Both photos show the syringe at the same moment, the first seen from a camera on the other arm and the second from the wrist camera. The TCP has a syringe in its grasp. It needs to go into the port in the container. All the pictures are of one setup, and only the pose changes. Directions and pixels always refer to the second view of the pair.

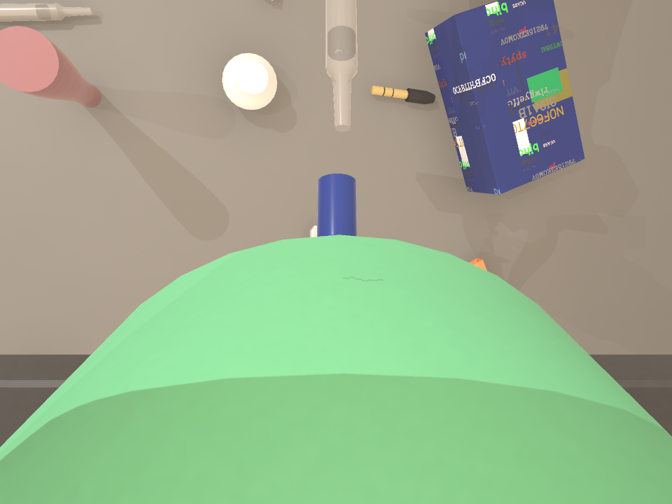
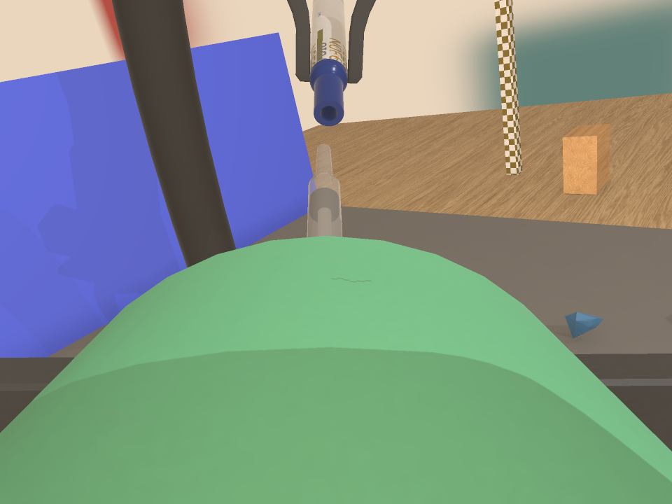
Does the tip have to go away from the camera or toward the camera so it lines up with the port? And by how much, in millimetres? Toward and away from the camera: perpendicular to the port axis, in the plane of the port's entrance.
Toward, 1.5 mm
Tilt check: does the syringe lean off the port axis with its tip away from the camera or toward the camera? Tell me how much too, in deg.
Away, 5 deg
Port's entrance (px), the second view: [328, 113]
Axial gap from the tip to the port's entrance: 18.4 mm

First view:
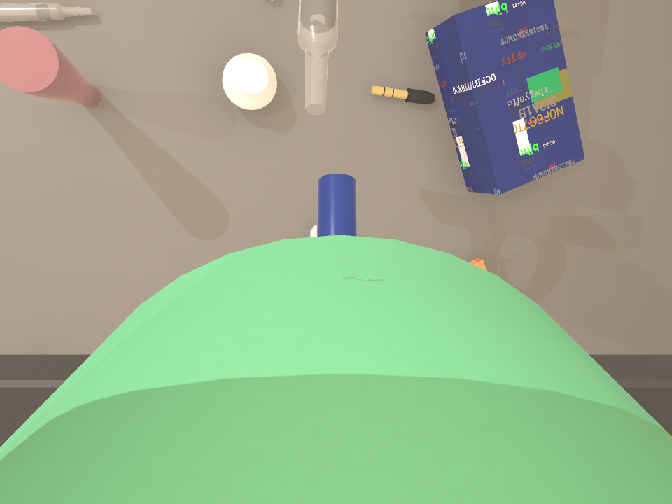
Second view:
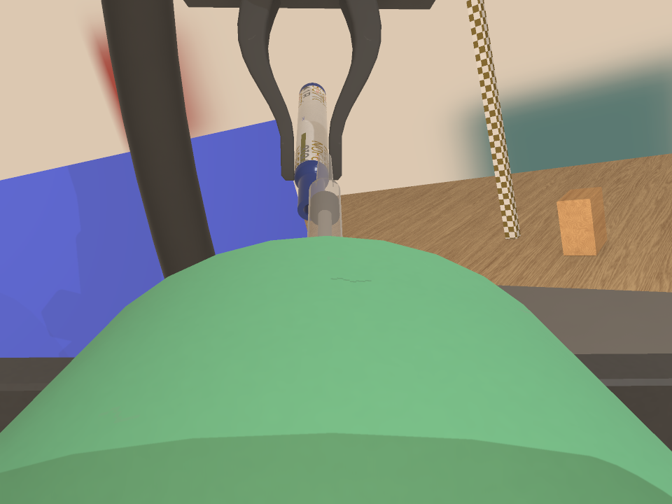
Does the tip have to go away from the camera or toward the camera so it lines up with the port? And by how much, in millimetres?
Away, 26.6 mm
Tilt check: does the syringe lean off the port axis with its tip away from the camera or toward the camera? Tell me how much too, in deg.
0 deg
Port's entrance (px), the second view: [311, 210]
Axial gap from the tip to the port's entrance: 5.6 mm

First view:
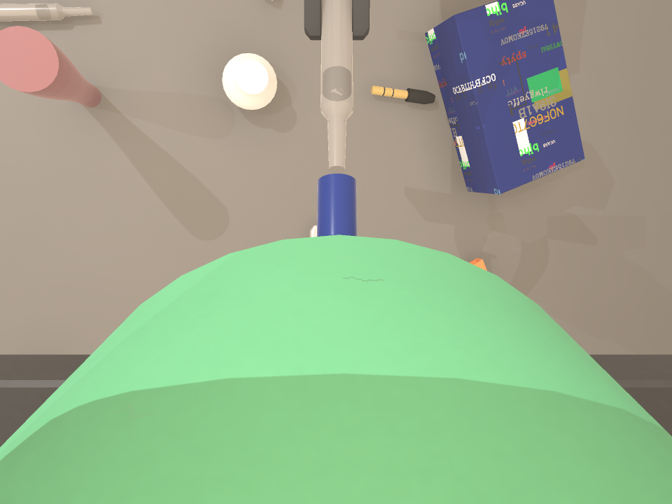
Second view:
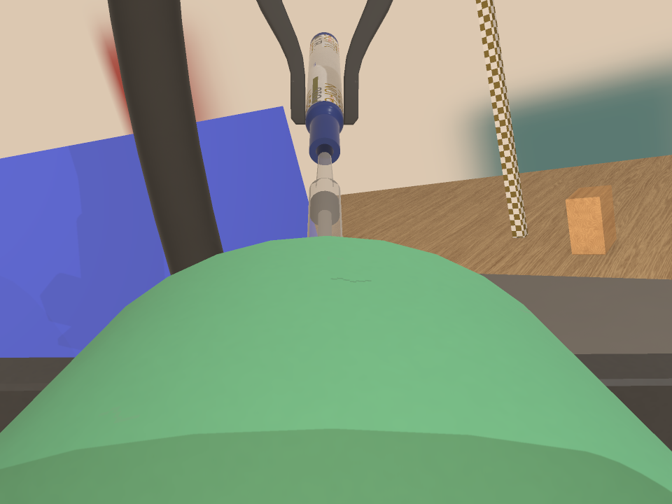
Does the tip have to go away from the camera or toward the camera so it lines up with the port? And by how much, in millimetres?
0.0 mm
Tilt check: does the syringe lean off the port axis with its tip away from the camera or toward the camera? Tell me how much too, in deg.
0 deg
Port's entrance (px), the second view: [324, 151]
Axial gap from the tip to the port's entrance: 4.0 mm

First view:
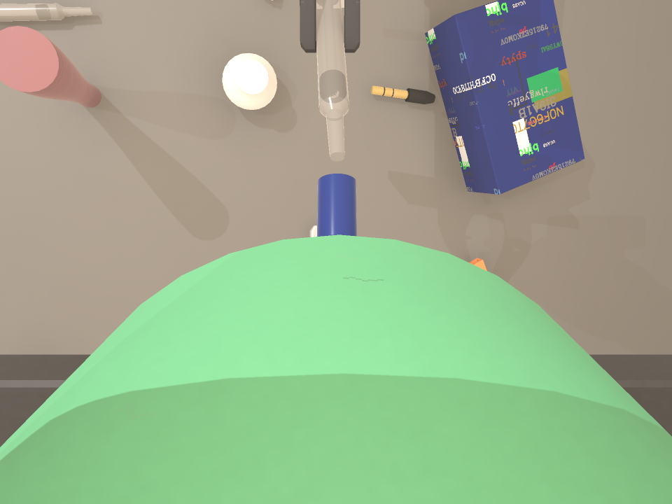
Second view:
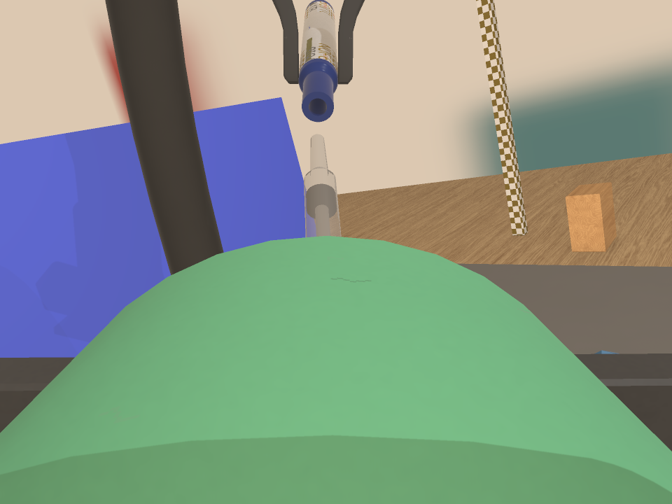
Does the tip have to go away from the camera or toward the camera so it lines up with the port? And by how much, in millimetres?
Toward, 6.0 mm
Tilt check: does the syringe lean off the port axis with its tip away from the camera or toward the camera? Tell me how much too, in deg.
Toward, 9 deg
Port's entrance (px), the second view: [317, 107]
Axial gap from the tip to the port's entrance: 11.4 mm

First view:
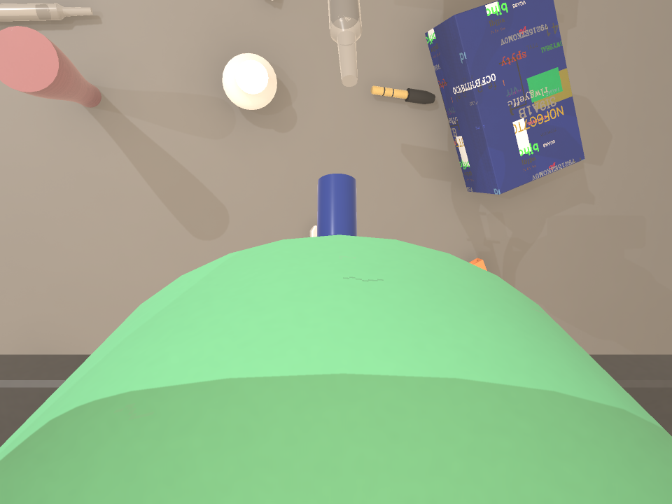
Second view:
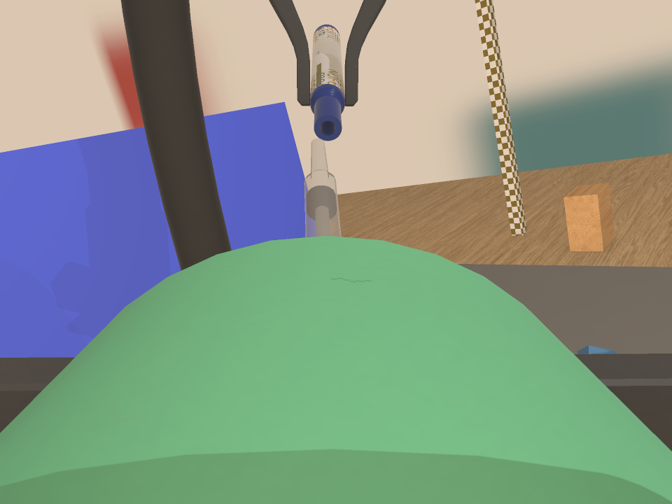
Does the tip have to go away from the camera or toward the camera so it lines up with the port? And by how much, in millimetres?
Away, 8.6 mm
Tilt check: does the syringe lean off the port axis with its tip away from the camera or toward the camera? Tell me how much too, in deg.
Toward, 7 deg
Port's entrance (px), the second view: [327, 128]
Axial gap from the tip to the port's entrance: 27.3 mm

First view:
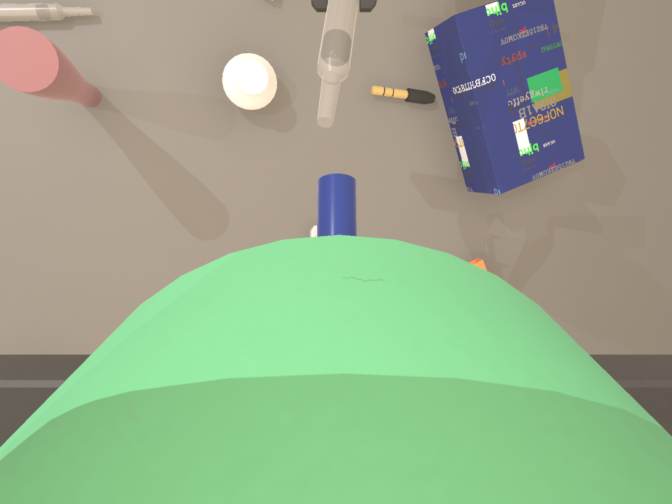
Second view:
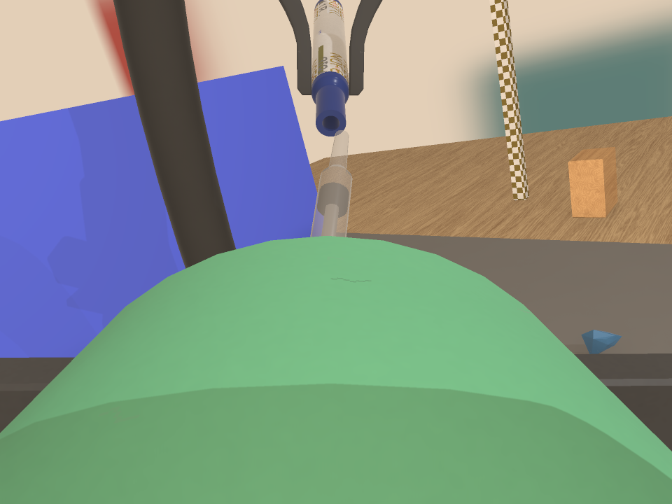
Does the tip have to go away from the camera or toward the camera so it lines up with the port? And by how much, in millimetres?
Away, 5.2 mm
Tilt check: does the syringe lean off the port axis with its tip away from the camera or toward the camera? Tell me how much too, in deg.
Toward, 6 deg
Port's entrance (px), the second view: [330, 123]
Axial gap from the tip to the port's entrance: 15.9 mm
